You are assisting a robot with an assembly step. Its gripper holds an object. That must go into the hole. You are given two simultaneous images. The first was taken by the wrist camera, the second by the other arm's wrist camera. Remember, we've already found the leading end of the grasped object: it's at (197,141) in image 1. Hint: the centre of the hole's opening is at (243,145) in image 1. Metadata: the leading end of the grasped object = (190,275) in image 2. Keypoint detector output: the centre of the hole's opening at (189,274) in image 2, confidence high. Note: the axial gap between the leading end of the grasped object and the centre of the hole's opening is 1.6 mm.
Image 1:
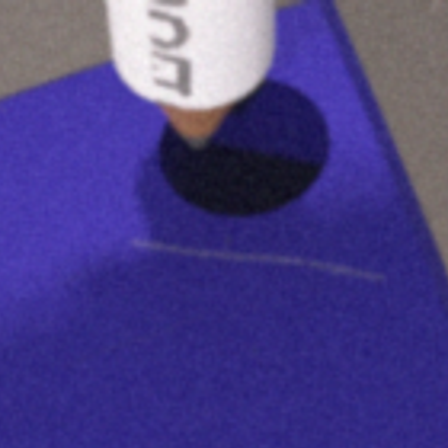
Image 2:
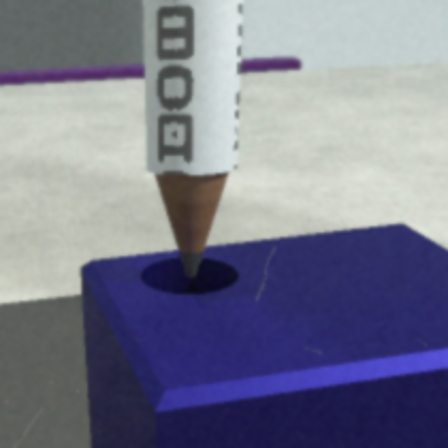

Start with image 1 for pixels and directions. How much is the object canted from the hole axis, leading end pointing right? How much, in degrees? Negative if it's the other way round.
-7
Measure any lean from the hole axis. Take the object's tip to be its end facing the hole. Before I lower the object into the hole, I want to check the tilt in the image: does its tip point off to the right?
No
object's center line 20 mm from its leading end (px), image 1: (192,23)
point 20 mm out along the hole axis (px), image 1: (213,31)
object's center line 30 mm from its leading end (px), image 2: (192,71)
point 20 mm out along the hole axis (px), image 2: (191,151)
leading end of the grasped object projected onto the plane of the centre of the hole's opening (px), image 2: (190,284)
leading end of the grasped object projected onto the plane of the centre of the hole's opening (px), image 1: (200,149)
